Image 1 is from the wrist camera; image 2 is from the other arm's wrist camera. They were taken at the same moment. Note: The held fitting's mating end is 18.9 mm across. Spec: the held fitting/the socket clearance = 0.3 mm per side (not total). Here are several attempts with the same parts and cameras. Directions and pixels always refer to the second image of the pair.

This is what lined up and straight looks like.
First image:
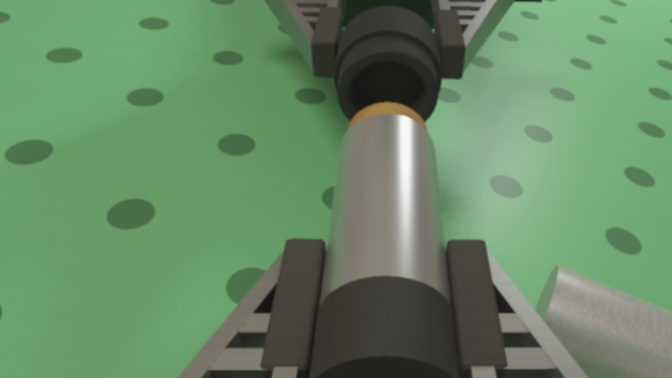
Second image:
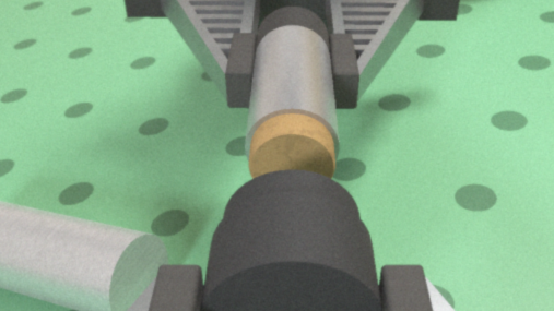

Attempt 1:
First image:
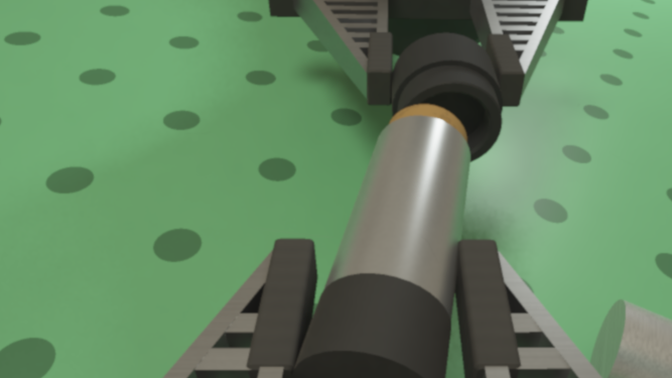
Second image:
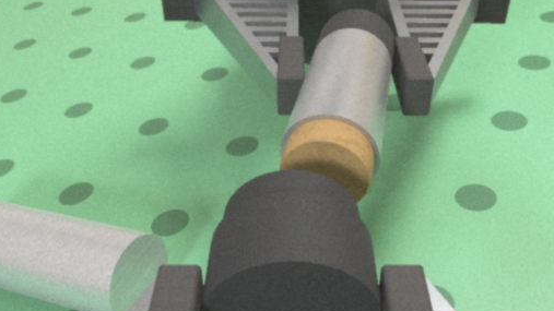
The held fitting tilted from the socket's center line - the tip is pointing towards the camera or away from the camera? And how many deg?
Towards, 1 deg

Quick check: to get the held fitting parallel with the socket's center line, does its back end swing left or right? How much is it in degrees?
Left, 11 deg

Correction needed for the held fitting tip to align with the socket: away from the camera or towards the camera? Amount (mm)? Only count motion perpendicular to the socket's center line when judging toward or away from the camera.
Away, 3.3 mm
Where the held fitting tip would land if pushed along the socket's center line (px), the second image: [326, 208]

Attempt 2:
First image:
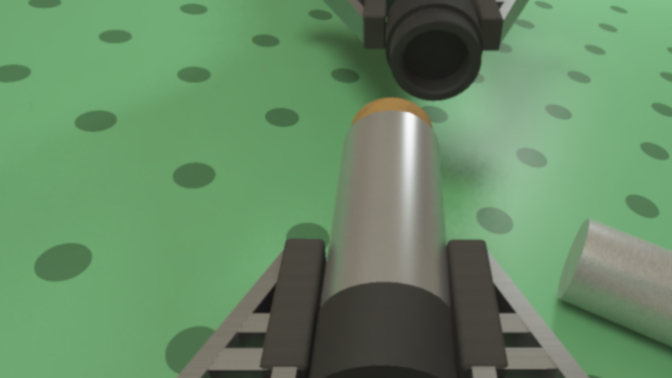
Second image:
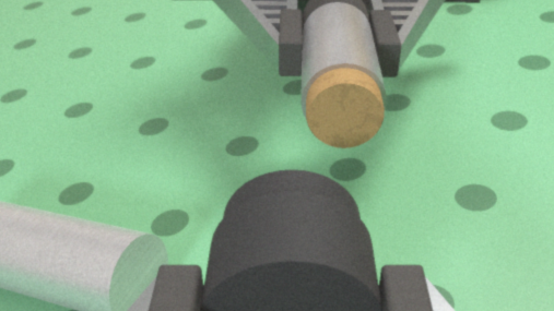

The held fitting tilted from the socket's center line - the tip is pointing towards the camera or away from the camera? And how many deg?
Towards, 3 deg

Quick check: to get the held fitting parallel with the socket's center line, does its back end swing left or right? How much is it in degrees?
Left, 1 deg

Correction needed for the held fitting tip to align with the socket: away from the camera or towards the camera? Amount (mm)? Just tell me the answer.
Away, 0.5 mm
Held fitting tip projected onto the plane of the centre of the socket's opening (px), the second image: [358, 216]

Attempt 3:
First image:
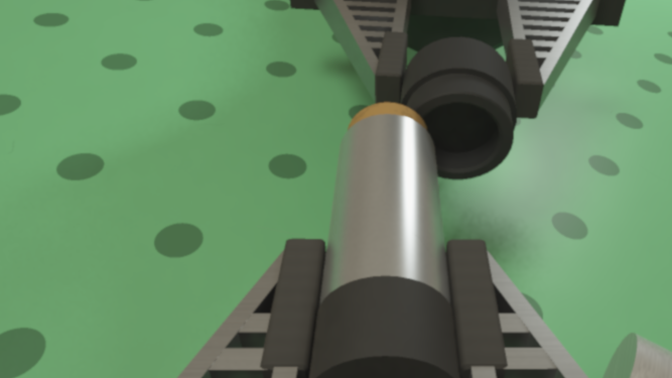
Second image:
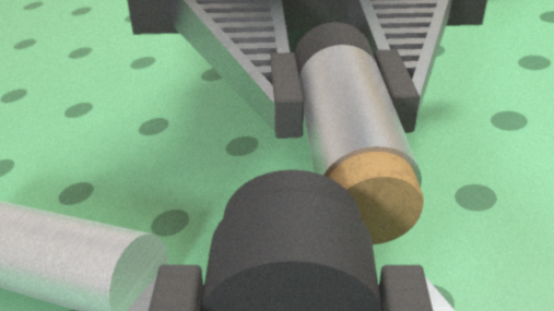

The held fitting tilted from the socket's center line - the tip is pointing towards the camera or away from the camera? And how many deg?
Away, 1 deg

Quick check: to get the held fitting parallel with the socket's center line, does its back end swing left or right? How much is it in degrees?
Right, 5 deg
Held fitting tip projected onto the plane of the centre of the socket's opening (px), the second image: [378, 217]

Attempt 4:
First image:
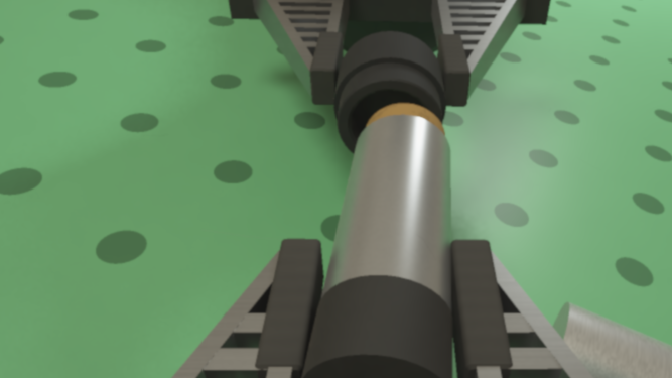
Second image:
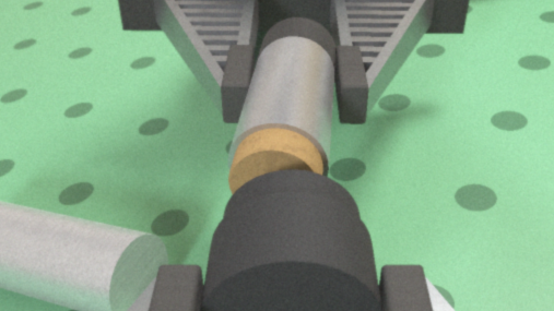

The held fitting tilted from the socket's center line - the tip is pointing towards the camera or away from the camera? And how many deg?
Towards, 2 deg

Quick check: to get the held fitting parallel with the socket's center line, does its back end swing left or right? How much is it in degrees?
Left, 5 deg

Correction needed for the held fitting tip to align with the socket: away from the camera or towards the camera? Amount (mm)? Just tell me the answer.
Away, 2.3 mm
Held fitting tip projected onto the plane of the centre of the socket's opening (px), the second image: [273, 212]
